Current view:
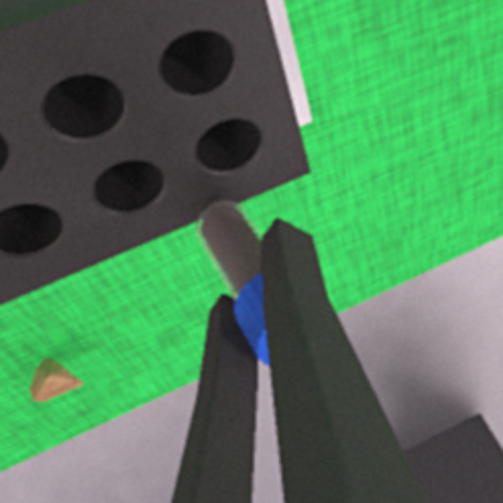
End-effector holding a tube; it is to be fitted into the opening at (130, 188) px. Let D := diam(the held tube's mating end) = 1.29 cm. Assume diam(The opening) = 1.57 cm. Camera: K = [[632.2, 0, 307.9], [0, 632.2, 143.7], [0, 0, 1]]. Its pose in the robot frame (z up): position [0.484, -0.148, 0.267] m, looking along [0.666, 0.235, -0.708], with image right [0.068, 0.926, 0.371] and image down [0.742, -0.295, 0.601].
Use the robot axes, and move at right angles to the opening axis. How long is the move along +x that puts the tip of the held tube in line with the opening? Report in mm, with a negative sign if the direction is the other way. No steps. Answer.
-14.9

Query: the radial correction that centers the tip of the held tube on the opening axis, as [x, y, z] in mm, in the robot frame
[-14.9, -17.5, 0.0]

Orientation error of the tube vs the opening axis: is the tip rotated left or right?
Left

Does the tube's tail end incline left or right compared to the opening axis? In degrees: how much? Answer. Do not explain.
Right, 6.7°

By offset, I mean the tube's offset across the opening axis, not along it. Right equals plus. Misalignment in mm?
17.3 mm

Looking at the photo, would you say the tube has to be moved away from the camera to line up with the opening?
No

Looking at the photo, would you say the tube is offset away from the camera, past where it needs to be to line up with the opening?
Yes

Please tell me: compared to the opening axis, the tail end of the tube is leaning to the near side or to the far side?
Near side

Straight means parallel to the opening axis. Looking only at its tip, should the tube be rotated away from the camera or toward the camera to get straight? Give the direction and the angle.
Toward the camera, 7.9°

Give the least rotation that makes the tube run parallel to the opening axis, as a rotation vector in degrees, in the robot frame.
[7, 8, 0]

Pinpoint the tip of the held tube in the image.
(219, 220)

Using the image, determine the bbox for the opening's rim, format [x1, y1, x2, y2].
[94, 162, 164, 213]

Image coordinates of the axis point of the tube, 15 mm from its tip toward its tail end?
(242, 256)

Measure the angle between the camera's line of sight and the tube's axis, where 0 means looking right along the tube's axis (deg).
40.6°

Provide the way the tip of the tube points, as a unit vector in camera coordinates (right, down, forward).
[-0.46, -0.45, 0.76]

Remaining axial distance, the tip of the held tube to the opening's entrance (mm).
4.6 mm

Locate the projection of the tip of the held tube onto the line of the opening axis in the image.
(133, 202)

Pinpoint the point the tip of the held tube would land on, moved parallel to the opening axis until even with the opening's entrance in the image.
(214, 208)

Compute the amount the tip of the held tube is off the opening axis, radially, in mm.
23.0 mm
